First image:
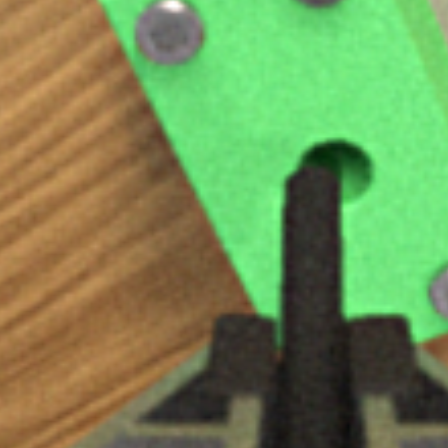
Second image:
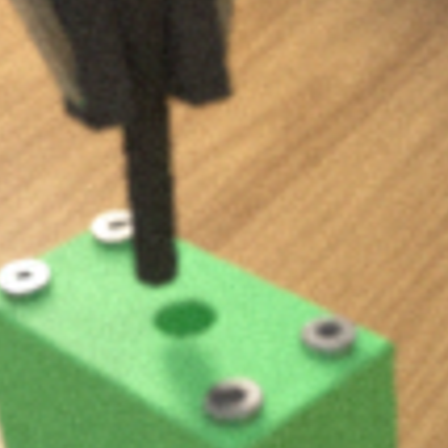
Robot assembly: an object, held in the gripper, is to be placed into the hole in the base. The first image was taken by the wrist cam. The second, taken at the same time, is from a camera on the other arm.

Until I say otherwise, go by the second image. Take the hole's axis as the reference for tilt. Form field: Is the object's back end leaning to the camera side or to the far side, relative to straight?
The back end leans 9° to the camera side.
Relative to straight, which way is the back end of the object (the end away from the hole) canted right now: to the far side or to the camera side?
Camera side
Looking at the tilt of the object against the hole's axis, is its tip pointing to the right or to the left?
left
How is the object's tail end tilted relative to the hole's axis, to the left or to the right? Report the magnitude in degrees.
right, 3°
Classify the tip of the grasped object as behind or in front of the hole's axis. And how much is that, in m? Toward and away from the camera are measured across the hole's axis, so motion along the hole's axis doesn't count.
behind, 0.001 m
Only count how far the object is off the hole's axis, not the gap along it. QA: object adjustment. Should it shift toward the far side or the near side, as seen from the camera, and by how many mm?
Near side, 1 mm
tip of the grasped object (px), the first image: [312, 189]
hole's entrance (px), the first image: [335, 175]
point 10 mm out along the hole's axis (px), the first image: [336, 225]
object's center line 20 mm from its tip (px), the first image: [312, 331]
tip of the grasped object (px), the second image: [156, 272]
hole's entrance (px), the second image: [185, 317]
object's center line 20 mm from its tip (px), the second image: [146, 140]
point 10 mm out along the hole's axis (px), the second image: [176, 249]
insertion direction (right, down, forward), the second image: [0.08, 0.84, 0.53]
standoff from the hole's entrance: 0.006 m
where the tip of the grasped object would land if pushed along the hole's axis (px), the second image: [162, 315]
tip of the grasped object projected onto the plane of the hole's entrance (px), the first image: [312, 159]
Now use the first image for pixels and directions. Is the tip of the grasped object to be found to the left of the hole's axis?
yes
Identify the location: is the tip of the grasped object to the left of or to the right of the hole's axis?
left
